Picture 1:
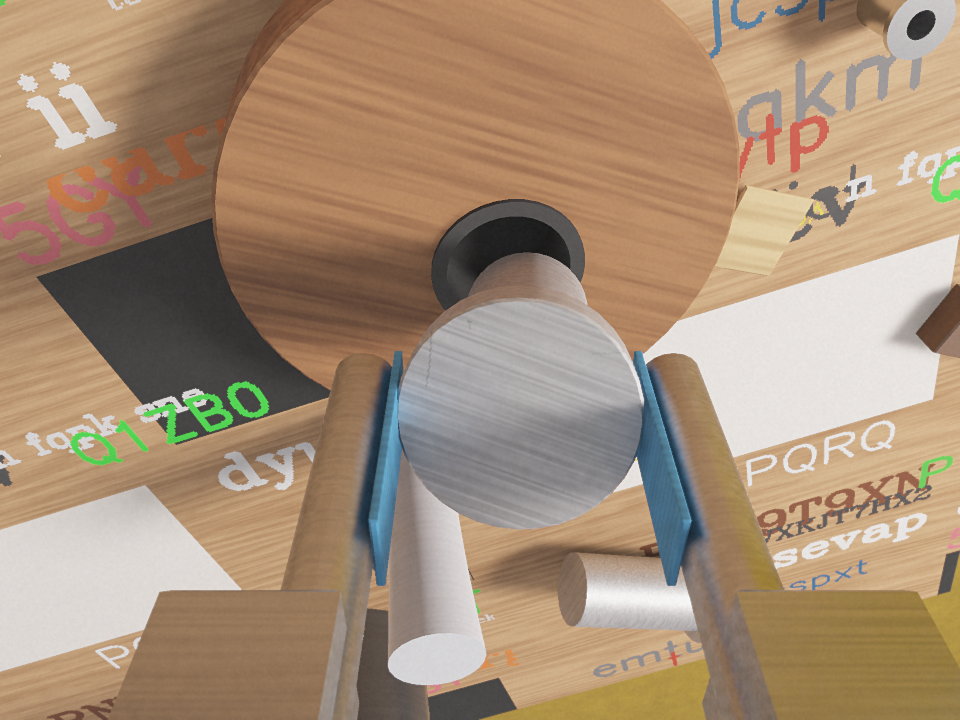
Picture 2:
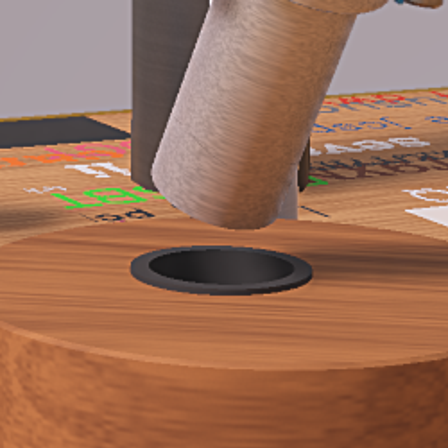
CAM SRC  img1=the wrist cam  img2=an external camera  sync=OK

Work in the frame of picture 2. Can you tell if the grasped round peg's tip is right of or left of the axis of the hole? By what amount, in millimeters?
left, 2 mm
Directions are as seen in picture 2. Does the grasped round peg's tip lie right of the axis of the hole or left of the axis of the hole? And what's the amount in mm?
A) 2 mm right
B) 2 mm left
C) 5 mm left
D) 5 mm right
B
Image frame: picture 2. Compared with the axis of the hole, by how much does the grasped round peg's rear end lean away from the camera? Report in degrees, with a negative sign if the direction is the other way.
-19.7
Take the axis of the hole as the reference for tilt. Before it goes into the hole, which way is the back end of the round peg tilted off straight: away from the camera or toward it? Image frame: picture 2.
The back end is tilted 19.7° toward the camera.
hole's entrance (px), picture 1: x=509, y=271
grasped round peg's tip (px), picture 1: x=526, y=312
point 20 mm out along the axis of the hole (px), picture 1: x=522, y=315
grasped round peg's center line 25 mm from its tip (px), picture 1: x=524, y=340
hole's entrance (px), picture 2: x=222, y=266
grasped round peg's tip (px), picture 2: x=216, y=190
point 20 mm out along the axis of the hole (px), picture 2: x=222, y=182
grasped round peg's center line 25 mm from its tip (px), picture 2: x=249, y=101
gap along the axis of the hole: 18 mm
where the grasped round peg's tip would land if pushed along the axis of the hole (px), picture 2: x=215, y=266
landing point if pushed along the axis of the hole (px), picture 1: x=514, y=272
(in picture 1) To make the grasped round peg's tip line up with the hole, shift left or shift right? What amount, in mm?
left, 1 mm
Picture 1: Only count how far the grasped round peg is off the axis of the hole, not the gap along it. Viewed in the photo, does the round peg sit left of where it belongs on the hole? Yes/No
No
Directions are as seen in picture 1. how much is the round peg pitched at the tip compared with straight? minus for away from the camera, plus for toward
-25.2°
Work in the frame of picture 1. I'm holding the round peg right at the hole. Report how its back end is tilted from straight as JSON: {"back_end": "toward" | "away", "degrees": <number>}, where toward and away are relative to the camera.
{"back_end": "toward", "degrees": 25.2}
